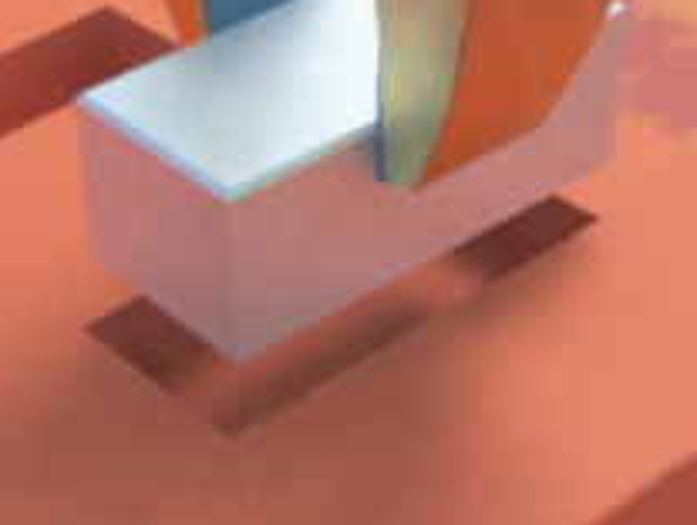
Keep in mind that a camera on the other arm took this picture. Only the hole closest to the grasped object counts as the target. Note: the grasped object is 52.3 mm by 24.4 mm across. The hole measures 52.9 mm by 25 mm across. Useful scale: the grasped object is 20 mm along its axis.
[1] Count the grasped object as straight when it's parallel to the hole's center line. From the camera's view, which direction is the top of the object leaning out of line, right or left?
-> Right
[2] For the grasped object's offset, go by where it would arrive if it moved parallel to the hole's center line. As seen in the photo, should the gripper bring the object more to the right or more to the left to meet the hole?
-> It should bring it more to the left.
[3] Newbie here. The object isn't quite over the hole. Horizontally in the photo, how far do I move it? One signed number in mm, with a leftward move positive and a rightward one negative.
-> +1.4 mm
